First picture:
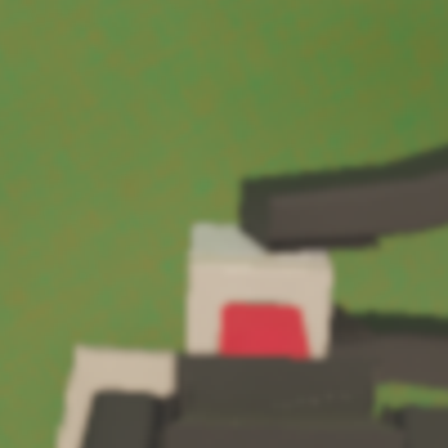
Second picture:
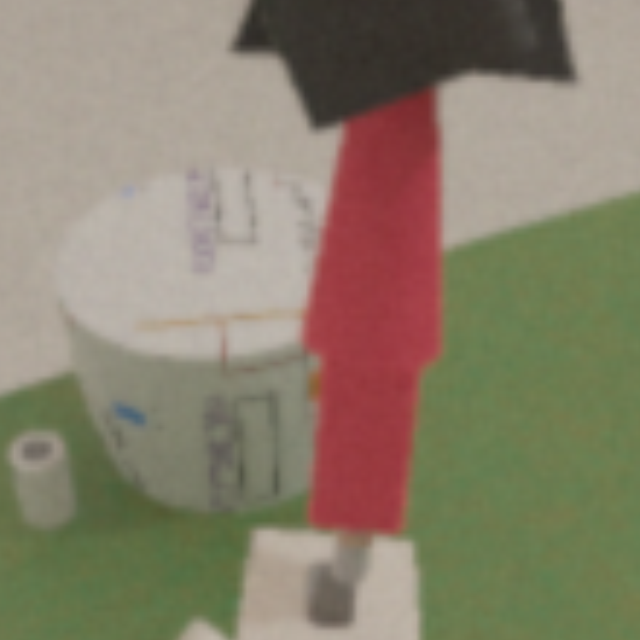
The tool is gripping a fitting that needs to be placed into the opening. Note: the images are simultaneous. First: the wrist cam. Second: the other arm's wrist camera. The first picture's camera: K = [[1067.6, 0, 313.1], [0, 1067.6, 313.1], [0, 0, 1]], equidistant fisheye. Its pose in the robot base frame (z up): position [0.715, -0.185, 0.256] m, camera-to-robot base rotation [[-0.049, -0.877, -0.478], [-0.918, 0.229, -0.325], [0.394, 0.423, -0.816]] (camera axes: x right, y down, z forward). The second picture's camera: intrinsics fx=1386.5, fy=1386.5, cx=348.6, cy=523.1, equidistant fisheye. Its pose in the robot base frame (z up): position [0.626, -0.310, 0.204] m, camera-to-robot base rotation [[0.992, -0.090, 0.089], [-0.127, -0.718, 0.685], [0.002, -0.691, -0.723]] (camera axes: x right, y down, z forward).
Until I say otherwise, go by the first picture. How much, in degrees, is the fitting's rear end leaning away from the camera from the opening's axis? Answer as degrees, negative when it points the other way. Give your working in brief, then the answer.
If it were straight, the fitting would be seen about 21° from end-on
It's seen about 21° from end-on
Its rear end leans 21 - 21 = 0°
=> 0
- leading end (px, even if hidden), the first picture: (259, 314)
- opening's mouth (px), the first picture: (258, 313)
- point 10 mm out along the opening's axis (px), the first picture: (260, 337)
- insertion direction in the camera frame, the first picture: [-0.08, -0.36, 0.93]
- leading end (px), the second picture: (350, 555)
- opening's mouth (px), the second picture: (331, 593)
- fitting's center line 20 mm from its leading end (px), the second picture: (372, 332)
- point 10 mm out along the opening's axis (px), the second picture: (340, 488)
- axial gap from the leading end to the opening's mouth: 3.8 mm
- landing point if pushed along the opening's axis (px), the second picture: (346, 593)
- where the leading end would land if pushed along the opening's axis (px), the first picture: (258, 305)
